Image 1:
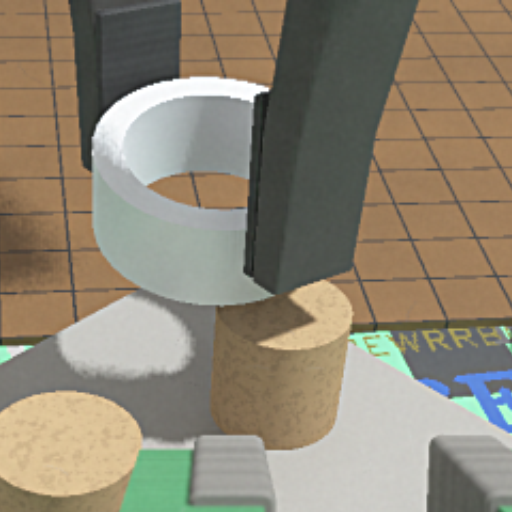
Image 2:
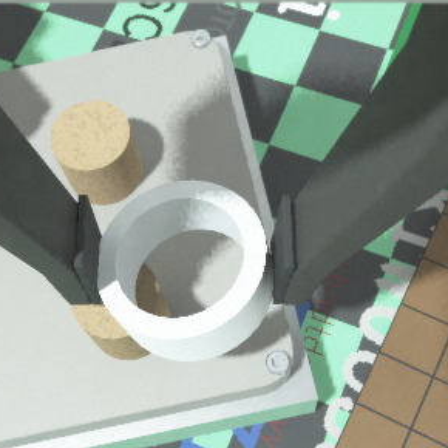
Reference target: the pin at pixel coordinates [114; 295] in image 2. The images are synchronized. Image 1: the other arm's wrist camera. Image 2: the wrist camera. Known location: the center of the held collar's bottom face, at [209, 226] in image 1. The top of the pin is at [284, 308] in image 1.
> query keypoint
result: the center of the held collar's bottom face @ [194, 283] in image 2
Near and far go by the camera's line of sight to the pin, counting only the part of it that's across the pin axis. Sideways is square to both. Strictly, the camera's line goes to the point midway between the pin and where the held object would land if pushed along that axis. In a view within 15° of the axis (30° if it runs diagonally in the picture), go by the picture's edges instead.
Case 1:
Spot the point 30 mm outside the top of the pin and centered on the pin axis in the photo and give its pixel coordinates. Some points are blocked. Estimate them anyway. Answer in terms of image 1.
[302, 149]

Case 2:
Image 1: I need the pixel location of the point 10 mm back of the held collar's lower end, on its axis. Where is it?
[213, 180]

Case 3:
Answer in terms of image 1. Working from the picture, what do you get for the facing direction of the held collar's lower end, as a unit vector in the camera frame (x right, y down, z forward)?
[-0.07, 0.61, 0.79]

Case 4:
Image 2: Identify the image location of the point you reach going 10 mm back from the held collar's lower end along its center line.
[185, 267]

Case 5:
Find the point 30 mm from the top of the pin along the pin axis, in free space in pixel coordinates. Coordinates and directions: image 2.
[88, 252]

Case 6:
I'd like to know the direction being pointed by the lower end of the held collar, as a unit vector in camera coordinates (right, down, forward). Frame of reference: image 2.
[0.21, 0.43, 0.88]

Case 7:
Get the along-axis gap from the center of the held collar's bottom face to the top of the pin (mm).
5.0

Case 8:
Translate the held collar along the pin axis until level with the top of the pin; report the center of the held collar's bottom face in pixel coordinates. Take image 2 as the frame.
[195, 290]

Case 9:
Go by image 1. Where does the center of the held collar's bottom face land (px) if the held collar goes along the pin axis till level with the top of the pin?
[208, 250]

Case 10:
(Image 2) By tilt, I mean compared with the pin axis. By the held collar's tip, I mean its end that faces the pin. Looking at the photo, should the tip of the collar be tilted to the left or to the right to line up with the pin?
To the left.

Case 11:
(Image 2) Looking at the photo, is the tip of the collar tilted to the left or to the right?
To the right.

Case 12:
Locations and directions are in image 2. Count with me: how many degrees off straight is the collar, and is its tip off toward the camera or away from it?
6.4 degrees, toward the camera.

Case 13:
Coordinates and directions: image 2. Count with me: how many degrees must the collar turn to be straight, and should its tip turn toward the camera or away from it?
6.4 degrees, away from the camera.

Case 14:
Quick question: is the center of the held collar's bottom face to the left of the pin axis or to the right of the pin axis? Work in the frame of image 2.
Right

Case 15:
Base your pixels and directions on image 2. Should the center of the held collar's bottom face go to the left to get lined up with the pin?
Yes

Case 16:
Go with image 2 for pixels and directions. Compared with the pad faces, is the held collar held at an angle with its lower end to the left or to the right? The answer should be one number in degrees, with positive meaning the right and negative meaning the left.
+12.2

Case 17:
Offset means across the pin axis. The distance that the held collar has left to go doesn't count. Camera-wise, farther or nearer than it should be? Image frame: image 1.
Farther

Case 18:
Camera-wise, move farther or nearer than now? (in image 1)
Nearer
